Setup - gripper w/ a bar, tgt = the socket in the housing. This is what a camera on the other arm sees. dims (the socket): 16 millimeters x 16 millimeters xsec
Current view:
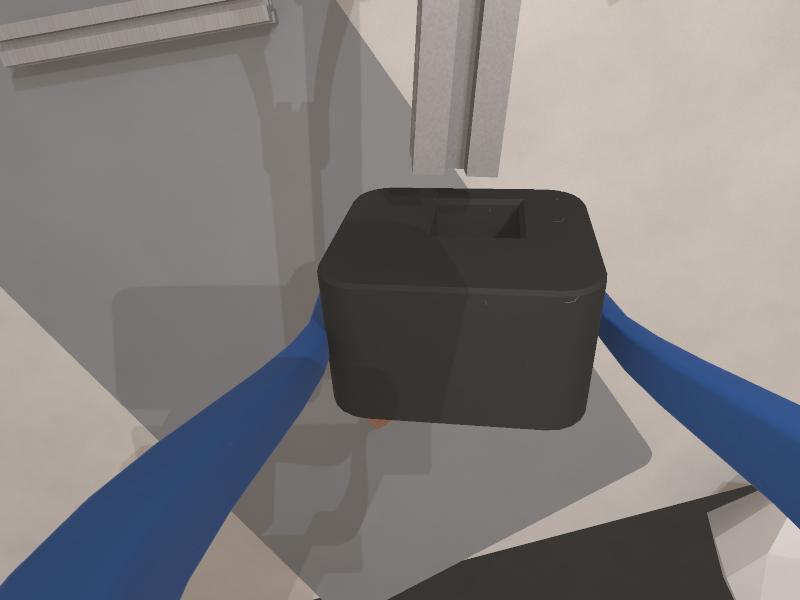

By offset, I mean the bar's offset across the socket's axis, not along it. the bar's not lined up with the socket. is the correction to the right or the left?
to the right
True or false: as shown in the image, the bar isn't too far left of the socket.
False
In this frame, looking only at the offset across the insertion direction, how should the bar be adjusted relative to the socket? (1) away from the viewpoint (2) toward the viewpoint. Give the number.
2
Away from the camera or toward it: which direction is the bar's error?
Away from the camera.
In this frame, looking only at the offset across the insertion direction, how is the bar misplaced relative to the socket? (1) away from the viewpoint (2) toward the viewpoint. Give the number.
1
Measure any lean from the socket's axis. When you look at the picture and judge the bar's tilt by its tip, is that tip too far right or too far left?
The tip is too far left.
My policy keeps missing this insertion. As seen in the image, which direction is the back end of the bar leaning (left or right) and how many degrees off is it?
Right, 5 degrees
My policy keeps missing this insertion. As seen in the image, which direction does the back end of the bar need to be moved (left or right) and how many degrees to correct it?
Left, 5 degrees
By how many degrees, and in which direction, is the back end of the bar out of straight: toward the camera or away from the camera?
2°, away from the camera
